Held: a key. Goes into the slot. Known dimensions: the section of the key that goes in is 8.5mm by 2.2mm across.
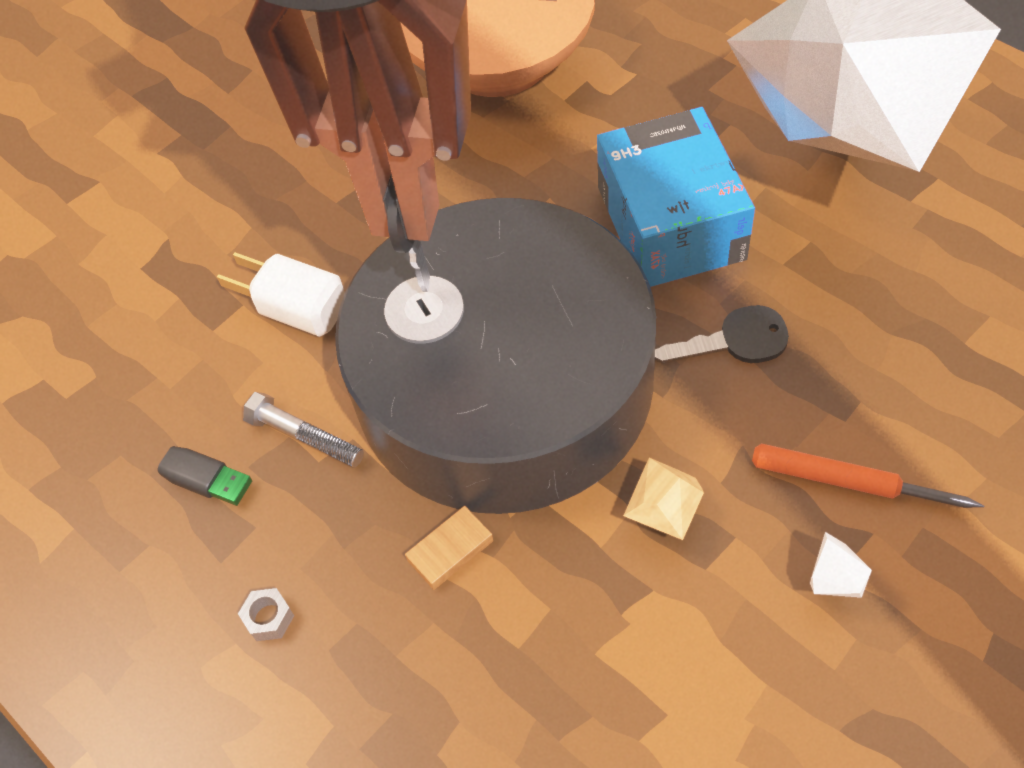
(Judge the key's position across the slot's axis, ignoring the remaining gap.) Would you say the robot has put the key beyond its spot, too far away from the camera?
Yes
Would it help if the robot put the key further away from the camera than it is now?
No
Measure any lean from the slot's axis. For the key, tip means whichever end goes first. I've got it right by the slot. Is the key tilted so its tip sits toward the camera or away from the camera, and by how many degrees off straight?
Tip toward the camera, 2°
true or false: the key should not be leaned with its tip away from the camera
false
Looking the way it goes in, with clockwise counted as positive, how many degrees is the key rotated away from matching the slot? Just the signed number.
+40
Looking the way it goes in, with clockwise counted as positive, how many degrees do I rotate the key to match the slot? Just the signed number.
-40
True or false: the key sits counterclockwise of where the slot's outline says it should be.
False.
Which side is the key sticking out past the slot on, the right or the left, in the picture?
right
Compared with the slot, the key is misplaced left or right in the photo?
Right
